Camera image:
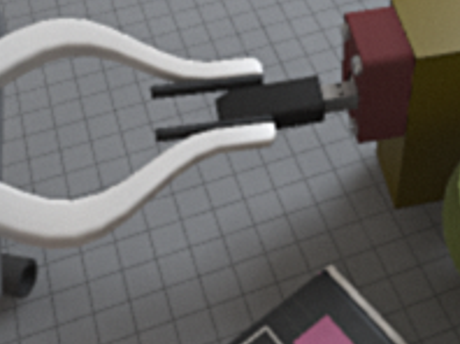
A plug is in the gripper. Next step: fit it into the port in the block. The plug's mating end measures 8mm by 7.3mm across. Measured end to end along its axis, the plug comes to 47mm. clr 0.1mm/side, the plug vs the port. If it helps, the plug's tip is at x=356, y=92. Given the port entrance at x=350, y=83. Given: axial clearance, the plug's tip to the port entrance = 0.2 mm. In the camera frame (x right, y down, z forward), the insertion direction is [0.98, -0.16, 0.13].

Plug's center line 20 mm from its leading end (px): x=297, y=102
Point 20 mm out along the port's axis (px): x=293, y=92
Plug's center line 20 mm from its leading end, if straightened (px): x=297, y=102
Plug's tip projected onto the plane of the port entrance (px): x=356, y=92
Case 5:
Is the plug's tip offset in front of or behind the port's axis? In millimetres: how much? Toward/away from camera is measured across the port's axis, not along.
Hard to tell from this view: probably between 18.0 mm in front and 0.0 mm. A closer look or another angle would help.
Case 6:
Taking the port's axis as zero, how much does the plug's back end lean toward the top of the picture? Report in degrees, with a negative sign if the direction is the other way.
0
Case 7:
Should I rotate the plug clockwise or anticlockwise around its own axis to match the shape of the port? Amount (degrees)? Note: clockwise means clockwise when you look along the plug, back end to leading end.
Hard to tell from this view: probably between 3 degrees clockwise and 42 degrees anticlockwise. I'd look again from closer, or from another side.
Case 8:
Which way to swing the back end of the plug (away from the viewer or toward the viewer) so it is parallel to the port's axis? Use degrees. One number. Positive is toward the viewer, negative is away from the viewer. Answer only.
0
